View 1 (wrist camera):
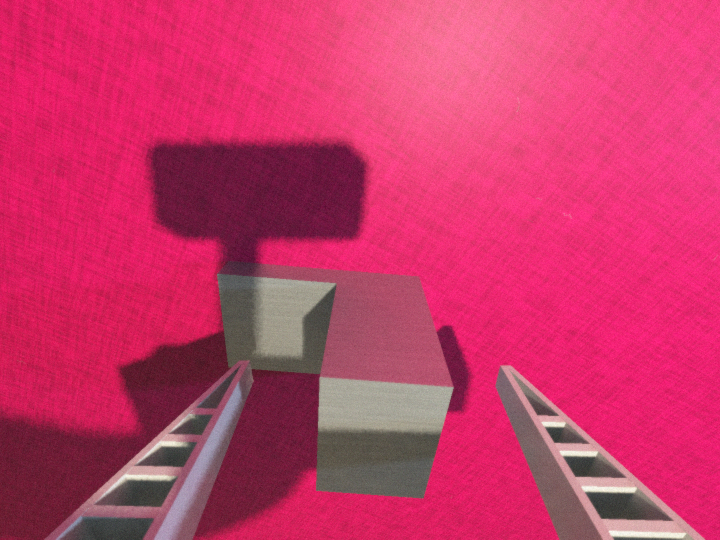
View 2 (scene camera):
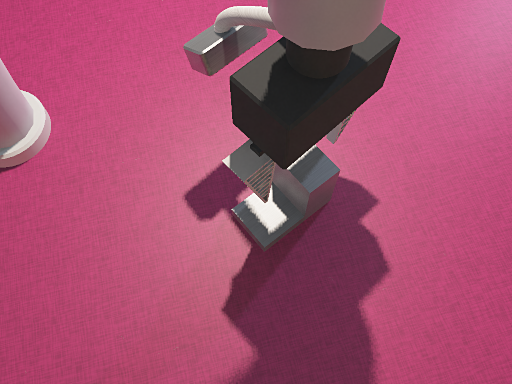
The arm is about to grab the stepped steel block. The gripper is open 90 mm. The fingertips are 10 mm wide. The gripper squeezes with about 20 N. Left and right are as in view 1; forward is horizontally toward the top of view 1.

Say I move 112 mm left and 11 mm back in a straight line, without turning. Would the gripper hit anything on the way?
Yes.
